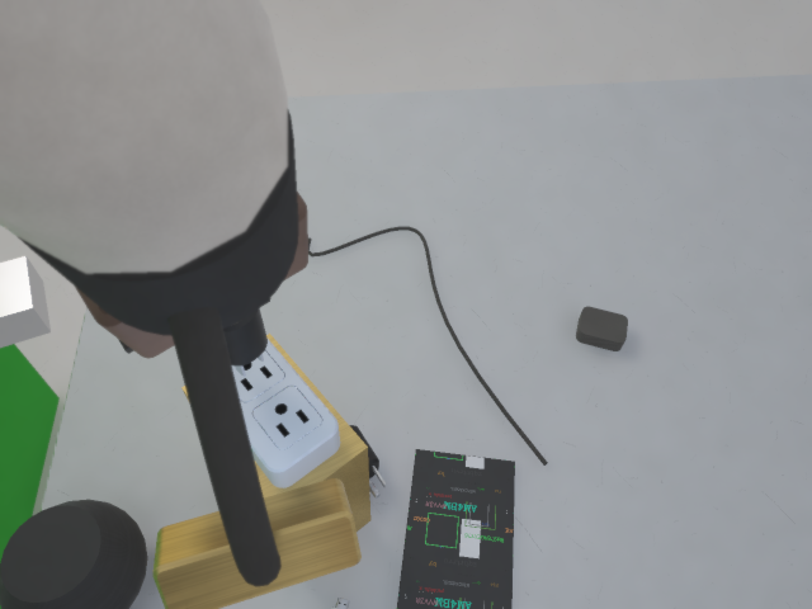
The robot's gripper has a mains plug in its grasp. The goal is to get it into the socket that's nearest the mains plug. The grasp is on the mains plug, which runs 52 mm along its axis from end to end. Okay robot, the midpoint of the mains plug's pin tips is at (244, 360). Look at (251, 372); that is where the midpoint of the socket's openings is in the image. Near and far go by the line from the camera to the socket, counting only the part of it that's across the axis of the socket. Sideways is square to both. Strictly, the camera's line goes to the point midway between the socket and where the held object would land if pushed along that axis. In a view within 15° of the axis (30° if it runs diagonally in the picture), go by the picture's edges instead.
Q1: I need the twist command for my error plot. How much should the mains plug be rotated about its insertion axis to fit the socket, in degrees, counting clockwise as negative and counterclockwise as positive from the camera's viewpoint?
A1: -9°
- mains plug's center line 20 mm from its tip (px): (237, 339)
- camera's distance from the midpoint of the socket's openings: 37.8 cm
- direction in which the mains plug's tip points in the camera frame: [-0.03, 0.60, 0.80]
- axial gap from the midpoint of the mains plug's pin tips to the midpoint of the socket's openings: 15 mm
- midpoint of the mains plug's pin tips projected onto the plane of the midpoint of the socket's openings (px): (248, 374)
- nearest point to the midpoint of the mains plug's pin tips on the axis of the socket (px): (247, 357)
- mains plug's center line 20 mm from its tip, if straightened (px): (237, 339)
